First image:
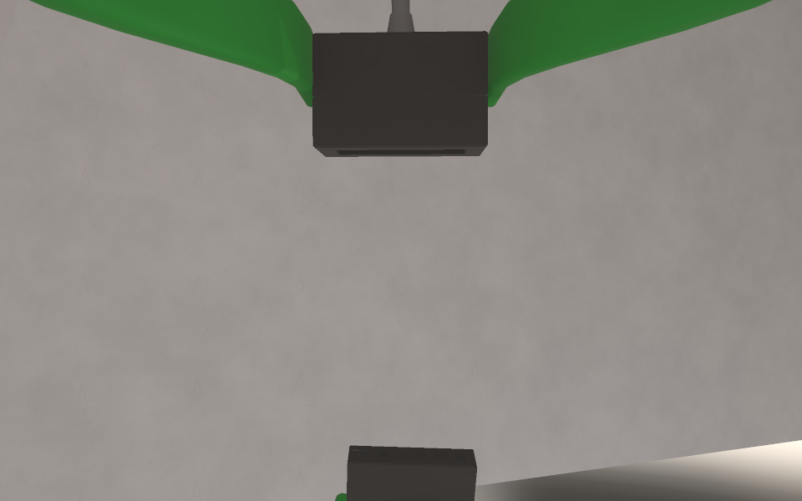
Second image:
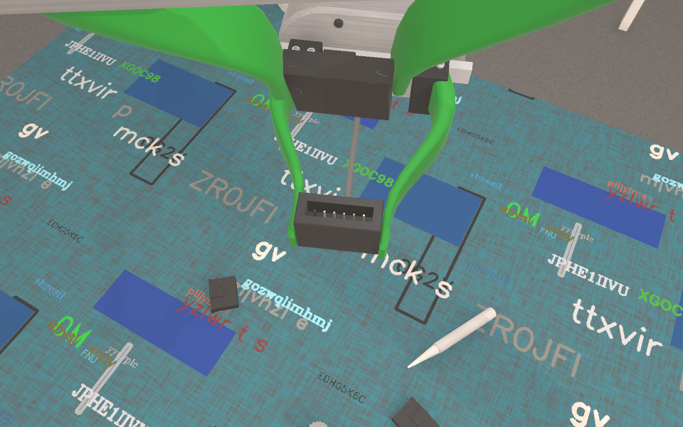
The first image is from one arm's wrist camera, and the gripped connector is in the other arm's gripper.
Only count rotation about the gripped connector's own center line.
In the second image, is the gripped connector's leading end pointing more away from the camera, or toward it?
Away

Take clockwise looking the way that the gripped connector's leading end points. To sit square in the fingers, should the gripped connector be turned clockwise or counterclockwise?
Counterclockwise
